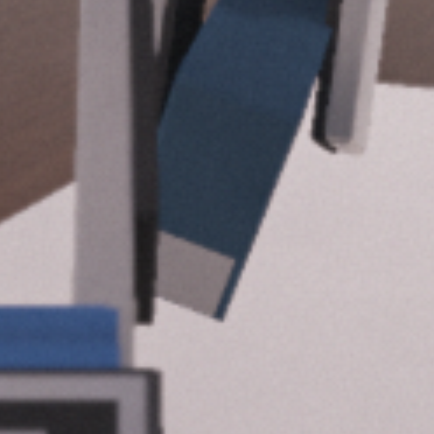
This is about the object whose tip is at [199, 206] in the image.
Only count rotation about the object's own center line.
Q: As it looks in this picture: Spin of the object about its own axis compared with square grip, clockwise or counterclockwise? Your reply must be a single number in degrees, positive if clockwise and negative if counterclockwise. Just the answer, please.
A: +18.8

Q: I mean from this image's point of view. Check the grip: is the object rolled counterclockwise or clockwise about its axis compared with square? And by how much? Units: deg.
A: 18.8 degrees clockwise

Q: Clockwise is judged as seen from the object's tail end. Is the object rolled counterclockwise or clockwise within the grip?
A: counterclockwise

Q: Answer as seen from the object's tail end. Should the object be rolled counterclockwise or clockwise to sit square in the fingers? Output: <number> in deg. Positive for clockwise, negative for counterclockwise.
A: +18.8
